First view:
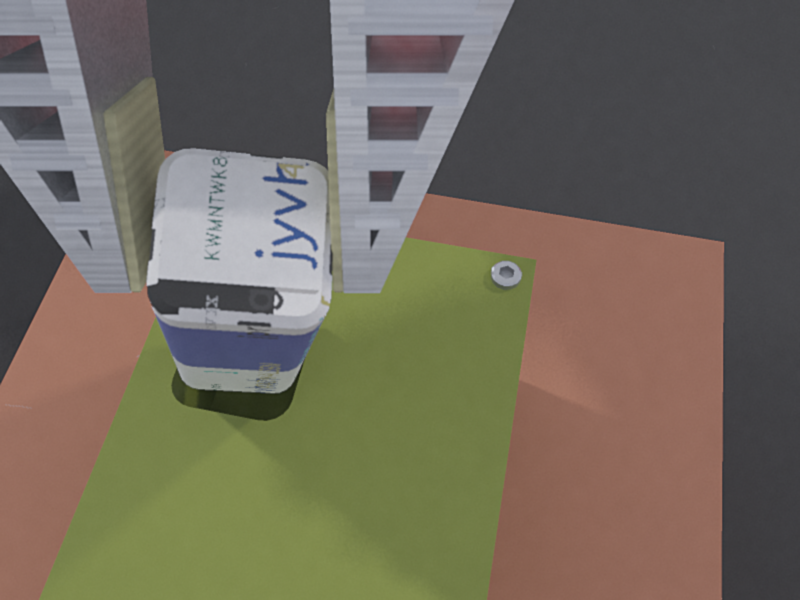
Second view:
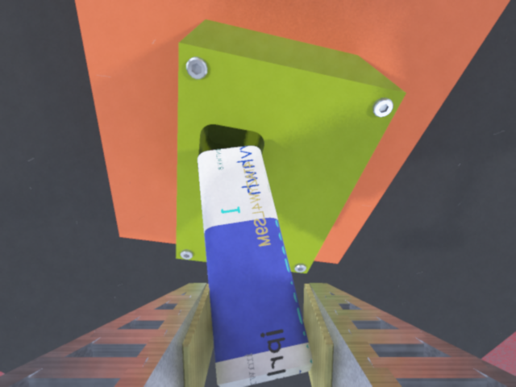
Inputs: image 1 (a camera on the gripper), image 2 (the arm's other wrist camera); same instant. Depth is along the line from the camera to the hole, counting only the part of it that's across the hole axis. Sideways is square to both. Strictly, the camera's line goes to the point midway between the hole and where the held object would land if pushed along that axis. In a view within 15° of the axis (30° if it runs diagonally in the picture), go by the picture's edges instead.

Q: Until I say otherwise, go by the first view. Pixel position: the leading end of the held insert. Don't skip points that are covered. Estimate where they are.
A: [240, 335]
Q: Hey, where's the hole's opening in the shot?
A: [242, 358]
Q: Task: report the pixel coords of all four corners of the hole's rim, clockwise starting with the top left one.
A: [203, 297], [317, 318], [285, 425], [163, 401]
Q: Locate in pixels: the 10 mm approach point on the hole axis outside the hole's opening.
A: [234, 332]
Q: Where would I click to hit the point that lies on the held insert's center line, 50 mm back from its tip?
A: [243, 260]
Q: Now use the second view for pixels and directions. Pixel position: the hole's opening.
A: [230, 156]
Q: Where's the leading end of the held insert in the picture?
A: [230, 165]
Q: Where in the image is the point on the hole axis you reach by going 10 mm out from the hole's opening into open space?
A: [227, 171]
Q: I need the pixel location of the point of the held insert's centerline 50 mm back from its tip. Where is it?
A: [257, 325]
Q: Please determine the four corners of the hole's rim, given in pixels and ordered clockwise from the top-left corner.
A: [200, 121], [267, 133], [254, 184], [197, 175]
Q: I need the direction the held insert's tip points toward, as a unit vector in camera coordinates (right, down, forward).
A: [-0.18, -0.83, 0.52]
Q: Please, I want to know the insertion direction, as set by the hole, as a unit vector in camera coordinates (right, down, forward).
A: [-0.01, -0.64, 0.77]
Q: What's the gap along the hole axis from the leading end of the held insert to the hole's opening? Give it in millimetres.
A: 7.6 mm
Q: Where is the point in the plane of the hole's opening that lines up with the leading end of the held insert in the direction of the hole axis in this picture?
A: [232, 154]
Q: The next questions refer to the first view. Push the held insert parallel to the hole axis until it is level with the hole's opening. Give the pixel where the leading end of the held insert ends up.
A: [246, 355]
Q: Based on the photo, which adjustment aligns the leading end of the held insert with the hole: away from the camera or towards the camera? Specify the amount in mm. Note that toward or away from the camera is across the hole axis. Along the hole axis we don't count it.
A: Towards, 0.4 mm
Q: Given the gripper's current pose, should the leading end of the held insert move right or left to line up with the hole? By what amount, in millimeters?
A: Left, 0.9 mm
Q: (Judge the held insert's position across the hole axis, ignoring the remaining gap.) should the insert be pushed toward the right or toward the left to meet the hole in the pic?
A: toward the left
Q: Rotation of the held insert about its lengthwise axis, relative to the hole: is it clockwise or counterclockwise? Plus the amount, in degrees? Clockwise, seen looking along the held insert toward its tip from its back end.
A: Counterclockwise, 12 degrees
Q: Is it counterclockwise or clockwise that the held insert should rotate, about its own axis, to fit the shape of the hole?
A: Clockwise
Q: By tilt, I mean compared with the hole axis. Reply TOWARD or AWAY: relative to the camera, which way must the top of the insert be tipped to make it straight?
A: AWAY
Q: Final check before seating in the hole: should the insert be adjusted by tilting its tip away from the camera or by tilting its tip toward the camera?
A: It should be adjusted by tilting its tip 21° toward the camera.
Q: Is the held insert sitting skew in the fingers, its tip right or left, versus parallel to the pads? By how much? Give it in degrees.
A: Left, 11 degrees
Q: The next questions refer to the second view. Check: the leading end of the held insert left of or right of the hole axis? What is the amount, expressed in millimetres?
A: Right, 0.6 mm
